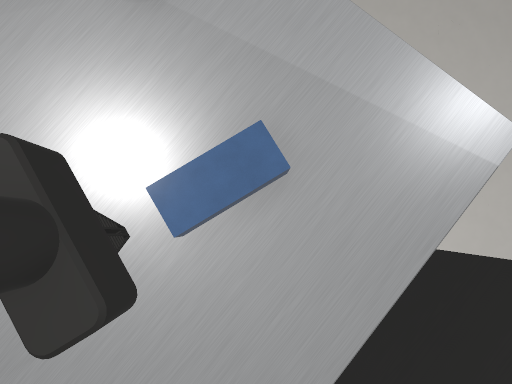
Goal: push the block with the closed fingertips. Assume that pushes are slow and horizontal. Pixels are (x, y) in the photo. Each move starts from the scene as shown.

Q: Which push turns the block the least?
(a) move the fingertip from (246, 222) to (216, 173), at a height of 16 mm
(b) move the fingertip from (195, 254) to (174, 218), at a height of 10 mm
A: (a)
